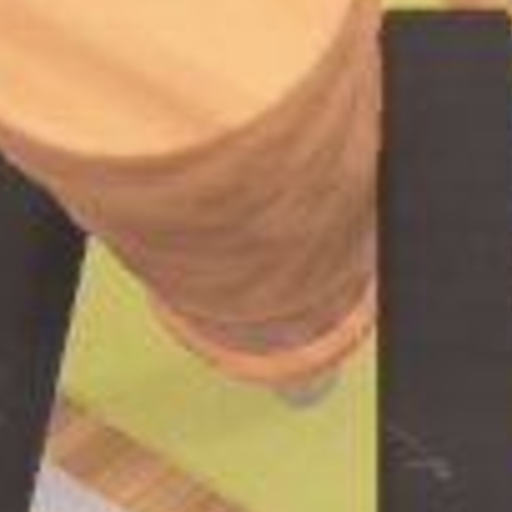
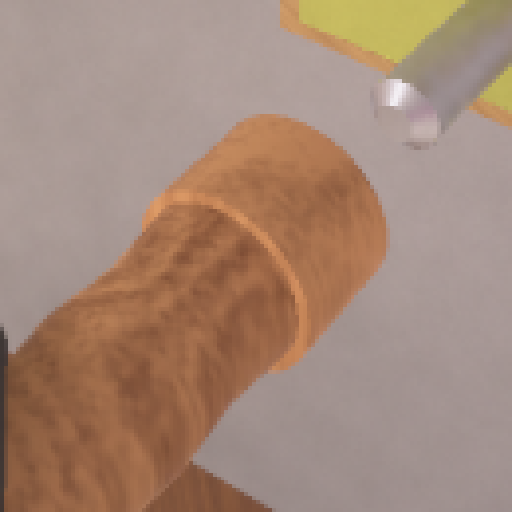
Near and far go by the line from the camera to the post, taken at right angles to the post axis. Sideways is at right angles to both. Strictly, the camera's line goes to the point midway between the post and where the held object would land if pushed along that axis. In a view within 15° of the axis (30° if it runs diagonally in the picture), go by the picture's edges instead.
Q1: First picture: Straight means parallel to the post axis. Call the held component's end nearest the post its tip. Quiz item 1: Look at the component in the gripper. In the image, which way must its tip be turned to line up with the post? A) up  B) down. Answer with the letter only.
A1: B
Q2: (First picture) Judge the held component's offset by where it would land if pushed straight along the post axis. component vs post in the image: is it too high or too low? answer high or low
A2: high
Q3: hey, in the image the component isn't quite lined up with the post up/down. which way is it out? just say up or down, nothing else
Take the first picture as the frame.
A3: up
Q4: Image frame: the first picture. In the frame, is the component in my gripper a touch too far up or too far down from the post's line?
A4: up
